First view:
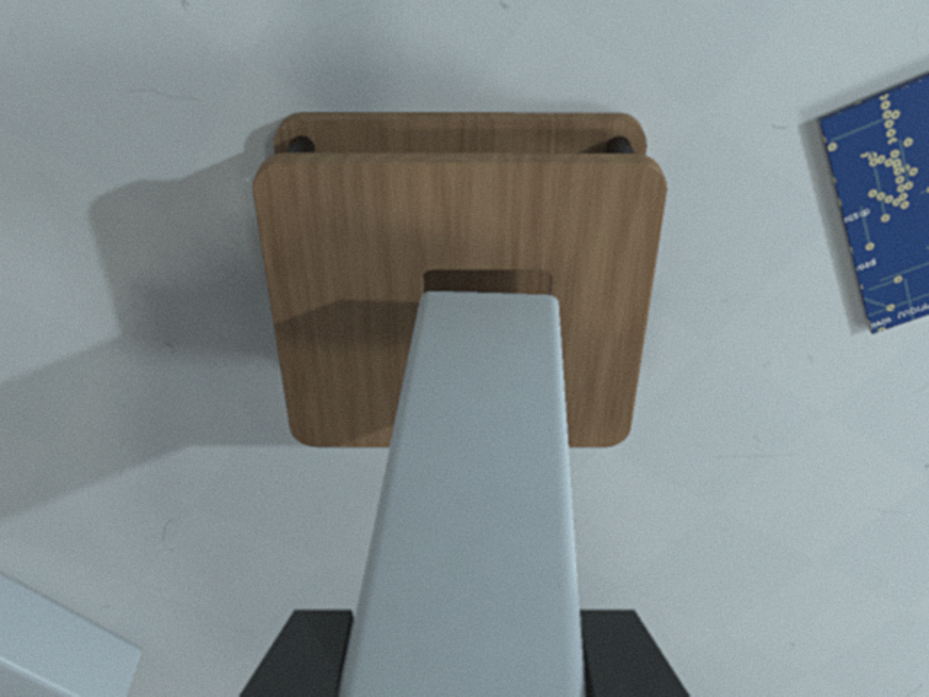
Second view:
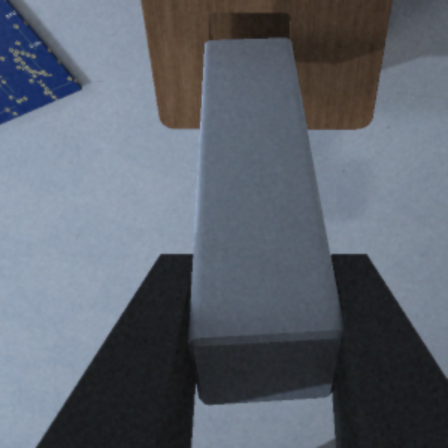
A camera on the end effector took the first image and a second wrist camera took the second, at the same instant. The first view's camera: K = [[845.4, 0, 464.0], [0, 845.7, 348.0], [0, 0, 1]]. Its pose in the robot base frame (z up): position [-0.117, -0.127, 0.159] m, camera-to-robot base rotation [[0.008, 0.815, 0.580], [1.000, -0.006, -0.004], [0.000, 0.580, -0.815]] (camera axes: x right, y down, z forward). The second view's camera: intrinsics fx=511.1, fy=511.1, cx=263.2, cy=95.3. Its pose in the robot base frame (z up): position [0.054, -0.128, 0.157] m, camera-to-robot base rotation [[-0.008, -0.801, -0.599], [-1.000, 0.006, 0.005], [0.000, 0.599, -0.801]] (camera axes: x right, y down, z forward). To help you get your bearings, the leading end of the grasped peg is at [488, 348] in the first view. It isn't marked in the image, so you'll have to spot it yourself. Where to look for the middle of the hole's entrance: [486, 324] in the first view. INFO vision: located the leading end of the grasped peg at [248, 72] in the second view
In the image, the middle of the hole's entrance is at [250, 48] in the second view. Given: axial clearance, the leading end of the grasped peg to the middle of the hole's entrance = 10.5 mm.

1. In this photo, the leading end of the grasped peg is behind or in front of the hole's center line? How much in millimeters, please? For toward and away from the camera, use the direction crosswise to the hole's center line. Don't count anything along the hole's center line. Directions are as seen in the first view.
In front, 2 mm
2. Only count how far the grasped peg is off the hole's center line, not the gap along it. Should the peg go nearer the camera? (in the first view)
No
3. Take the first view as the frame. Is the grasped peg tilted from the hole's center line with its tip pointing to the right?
Yes
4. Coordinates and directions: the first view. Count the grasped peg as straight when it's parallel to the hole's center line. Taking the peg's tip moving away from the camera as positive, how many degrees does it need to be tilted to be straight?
-3°
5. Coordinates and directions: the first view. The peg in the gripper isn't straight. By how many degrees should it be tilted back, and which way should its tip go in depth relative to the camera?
3°, tip toward the camera
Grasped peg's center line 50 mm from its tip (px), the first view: [474, 558]
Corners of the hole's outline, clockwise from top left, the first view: [421, 269], [553, 269], [545, 374], [424, 374]
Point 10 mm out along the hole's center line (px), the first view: [487, 355]
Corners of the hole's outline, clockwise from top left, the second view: [207, 12], [291, 12], [288, 80], [212, 80]
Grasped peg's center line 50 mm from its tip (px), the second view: [257, 212]
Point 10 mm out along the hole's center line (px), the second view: [249, 66]
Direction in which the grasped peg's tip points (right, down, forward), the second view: [-0.06, -0.63, 0.77]
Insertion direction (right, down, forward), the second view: [0.00, -0.60, 0.80]
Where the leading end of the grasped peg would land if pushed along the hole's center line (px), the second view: [249, 53]
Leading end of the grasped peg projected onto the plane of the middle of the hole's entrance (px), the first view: [486, 316]
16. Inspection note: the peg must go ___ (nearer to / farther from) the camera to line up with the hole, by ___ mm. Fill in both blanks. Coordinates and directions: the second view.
Nearer to, 2 mm
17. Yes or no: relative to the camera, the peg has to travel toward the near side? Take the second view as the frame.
Yes
